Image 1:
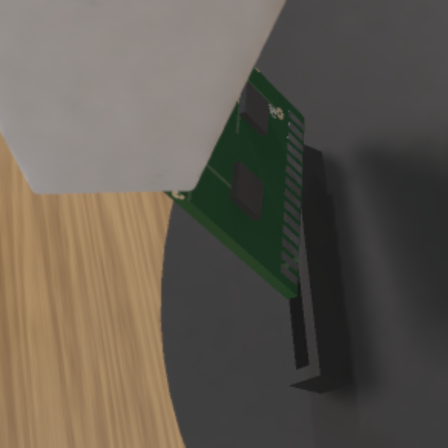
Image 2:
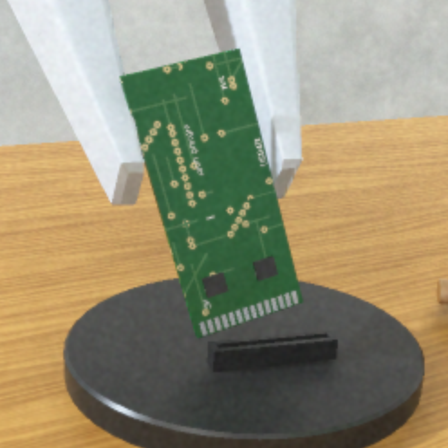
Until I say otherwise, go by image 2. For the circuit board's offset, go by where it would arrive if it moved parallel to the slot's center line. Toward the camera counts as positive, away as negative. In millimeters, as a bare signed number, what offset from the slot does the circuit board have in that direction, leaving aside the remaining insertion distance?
-4
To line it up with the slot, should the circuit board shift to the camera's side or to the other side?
the camera's side
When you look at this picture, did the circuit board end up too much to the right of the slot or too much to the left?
left
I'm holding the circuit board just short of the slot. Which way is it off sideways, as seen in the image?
Left.
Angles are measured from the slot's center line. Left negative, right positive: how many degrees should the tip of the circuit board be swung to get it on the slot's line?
-17°
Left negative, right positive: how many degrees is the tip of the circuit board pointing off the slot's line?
17°
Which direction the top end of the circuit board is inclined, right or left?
It is inclined to the left.
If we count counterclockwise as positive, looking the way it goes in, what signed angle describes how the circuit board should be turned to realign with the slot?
-2°
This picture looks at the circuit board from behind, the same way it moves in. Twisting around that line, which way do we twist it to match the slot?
Clockwise.
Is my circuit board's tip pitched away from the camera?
No.
